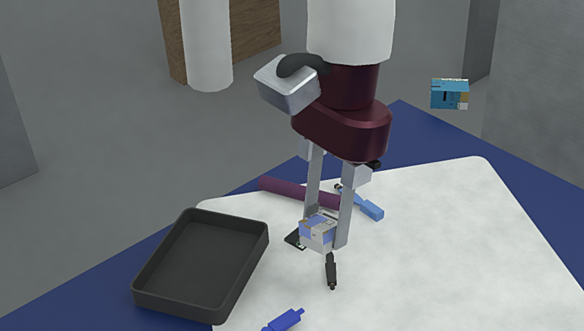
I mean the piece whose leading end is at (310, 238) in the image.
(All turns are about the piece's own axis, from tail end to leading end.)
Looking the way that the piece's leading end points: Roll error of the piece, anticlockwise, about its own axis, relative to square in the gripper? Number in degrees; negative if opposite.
-12
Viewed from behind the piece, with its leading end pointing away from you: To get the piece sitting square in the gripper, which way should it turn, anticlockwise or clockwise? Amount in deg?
anticlockwise, 12 degrees
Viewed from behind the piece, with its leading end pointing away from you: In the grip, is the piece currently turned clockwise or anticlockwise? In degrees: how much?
clockwise, 12 degrees
